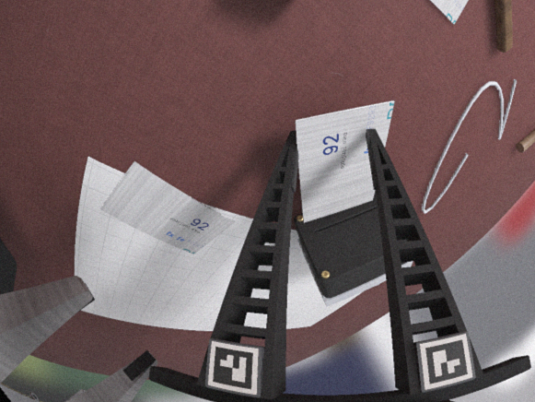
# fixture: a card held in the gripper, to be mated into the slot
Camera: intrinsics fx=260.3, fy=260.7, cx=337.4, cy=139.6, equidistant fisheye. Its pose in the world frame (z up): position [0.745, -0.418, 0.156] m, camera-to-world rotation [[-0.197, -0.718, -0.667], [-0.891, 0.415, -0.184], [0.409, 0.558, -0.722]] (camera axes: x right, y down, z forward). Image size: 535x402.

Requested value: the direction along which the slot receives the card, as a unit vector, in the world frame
[-0.98, 0.17, 0.00]
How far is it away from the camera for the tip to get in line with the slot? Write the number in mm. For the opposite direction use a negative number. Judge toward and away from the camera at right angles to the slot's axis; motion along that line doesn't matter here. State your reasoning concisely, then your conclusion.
Tip at (339, 211), slot at (347, 218)
Gap along the axis ≈ 13.9 mm
Pushed straight in, it lands at (340, 221)
Its miss has a component of 2.5 px closer to the camera
Scale that way ≈ 1.08 px/mm
Offset = 2.5 / 1.08 = 2.3 mm
Answer: 2.3
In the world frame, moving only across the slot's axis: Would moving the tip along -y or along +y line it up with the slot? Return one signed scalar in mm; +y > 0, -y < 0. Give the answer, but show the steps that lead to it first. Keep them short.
Move right ≈ 5.8 mm, along [-0.16, -0.90, 0.39]
Move farther from the camera ≈ 2.3 mm, along [-0.07, -0.39, -0.92]
y: 5.8 × -0.9 + 2.3 × -0.39 = -6.1 mm
Answer: -6.1
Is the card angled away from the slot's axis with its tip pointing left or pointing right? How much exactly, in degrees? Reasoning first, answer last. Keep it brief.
Tip at (339, 211)
50 mm back along its center line: (344, 161)
If it were straight, that would be at (336, 160)
The difference has a component of 7.4 px right
At about 1.72 px/mm, that's 7.4 / 1.72 = 4.3 mm
Its tail end leans asin(4.3 / 50) = 5° that way, so its tip points left
Answer: Left, 5°
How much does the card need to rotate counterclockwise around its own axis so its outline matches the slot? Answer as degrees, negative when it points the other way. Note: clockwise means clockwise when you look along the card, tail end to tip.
1
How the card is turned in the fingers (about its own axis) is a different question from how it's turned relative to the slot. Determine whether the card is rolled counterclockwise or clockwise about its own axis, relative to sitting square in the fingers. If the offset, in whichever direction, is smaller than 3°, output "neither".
Counterclockwise
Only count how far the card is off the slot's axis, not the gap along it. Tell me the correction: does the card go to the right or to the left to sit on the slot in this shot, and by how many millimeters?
To the right, 5.8 millimeters
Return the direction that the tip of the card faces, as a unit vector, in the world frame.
[-0.97, 0.24, -0.06]
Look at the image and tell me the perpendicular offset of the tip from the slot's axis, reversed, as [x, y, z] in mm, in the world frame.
[-1.1, -6.2, 0.2]
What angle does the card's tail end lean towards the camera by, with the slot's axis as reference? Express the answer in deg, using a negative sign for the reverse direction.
1
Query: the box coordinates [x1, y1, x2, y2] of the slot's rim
[315, 205, 377, 231]
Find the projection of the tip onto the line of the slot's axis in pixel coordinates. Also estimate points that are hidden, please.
(347, 208)
